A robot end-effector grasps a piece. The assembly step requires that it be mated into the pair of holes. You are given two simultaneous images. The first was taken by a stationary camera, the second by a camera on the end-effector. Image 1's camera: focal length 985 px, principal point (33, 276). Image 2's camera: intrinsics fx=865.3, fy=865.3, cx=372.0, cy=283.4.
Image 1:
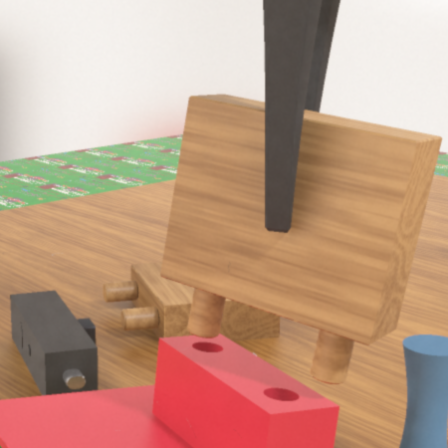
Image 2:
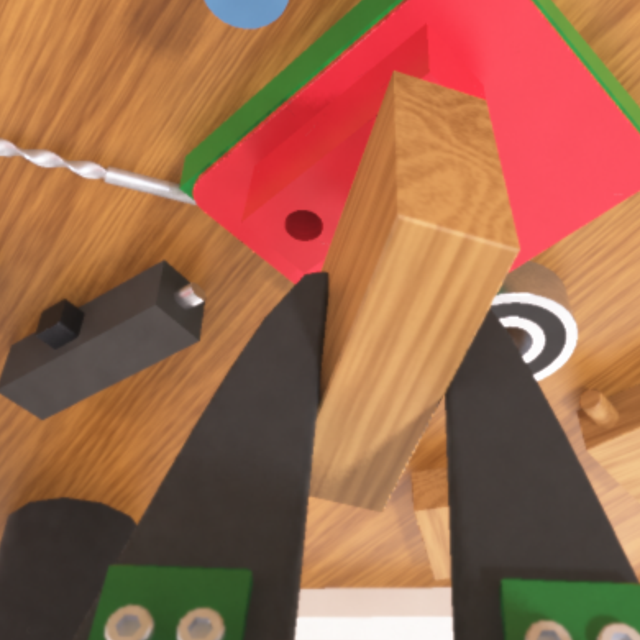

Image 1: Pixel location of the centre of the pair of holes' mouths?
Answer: (242, 369)

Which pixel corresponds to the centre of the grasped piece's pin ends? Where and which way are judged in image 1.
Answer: (262, 354)

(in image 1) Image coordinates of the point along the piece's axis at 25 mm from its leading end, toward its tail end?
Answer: (281, 263)

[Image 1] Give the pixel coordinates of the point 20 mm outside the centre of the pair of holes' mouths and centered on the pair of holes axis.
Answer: (250, 298)

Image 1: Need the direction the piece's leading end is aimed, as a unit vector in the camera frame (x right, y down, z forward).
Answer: [-0.11, 0.95, 0.30]

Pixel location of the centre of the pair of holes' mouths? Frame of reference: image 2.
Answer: (361, 182)

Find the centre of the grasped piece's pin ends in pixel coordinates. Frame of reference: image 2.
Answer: (387, 179)

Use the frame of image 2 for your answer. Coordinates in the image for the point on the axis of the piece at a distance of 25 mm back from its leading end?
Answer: (387, 246)

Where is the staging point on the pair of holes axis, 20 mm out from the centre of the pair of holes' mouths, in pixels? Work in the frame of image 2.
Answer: (357, 237)

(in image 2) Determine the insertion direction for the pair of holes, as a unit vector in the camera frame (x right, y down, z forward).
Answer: [0.02, -0.65, 0.76]

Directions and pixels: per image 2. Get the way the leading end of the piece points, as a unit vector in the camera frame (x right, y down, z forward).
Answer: [0.01, -0.59, 0.80]

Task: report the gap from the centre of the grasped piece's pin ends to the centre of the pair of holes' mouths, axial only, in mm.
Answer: 7.0

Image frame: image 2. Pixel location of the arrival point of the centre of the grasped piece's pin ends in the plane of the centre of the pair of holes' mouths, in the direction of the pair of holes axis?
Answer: (387, 161)

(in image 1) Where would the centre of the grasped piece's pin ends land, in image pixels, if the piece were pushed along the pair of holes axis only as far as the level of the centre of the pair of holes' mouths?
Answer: (259, 380)

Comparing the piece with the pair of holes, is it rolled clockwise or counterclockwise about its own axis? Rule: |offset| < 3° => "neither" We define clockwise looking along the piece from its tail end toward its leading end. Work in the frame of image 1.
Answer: Counterclockwise

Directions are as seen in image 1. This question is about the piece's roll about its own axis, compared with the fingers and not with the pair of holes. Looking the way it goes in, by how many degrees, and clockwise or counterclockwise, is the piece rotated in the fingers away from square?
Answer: It's rotated 17° clockwise away from square.

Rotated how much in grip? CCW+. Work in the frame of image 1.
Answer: -17°

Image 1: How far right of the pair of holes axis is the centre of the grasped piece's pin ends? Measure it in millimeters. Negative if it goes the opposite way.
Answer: 4.8

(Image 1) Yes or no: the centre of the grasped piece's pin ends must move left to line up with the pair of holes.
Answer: Yes

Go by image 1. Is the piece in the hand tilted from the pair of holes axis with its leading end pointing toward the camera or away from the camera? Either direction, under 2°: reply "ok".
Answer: ok

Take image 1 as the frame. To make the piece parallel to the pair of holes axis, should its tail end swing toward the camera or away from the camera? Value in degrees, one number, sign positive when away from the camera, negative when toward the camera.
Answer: 1

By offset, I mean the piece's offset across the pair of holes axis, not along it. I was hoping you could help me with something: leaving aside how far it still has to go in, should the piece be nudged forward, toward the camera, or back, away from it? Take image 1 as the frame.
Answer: back

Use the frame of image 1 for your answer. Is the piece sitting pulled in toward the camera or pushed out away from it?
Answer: Pulled in toward the camera, 6.3 mm.
